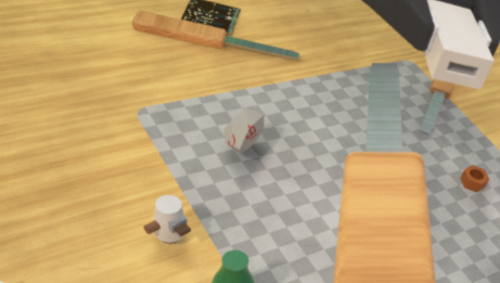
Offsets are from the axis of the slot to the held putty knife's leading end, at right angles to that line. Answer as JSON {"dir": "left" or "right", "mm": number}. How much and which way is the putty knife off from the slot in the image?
{"dir": "left", "mm": 26.1}

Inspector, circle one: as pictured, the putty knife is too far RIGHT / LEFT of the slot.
Left

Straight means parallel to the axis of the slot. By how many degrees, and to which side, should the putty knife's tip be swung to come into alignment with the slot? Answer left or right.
4.1 degrees, left

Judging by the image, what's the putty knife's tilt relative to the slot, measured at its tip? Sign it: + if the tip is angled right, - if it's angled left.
4.1°

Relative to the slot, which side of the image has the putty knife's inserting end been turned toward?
Right

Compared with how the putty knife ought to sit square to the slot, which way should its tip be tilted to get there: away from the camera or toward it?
Toward it

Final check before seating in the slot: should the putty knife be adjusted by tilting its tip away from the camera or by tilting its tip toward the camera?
It should be adjusted by tilting its tip 9.1° toward the camera.

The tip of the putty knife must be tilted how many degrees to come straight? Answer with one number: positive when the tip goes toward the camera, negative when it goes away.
+9.1°

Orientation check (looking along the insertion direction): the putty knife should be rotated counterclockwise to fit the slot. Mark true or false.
False

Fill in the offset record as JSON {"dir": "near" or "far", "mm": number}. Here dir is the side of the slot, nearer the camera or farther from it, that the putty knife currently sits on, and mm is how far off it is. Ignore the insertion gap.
{"dir": "near", "mm": 13.5}

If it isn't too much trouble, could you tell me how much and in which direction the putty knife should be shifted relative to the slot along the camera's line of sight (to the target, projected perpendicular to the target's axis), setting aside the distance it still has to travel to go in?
13.5 mm away from the camera

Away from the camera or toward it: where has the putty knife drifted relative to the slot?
Toward it
